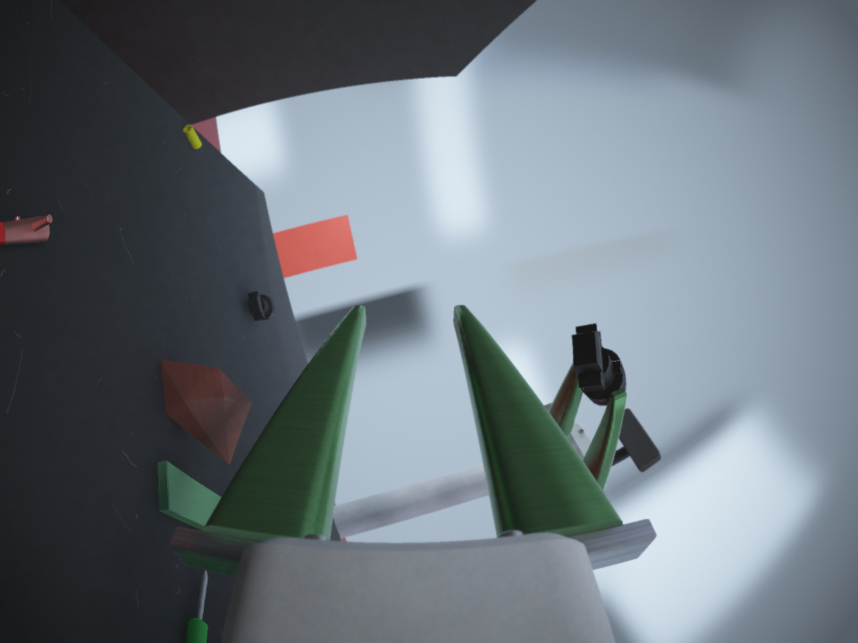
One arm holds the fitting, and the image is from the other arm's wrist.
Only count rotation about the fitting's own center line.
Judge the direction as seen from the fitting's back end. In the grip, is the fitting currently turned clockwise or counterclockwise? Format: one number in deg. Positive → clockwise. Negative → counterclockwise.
-31
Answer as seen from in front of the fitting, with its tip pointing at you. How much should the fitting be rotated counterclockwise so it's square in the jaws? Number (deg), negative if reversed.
31
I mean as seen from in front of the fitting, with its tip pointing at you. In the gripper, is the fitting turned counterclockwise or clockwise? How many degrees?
Clockwise, 31 deg
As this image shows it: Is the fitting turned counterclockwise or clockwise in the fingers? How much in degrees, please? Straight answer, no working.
Clockwise, 31 deg
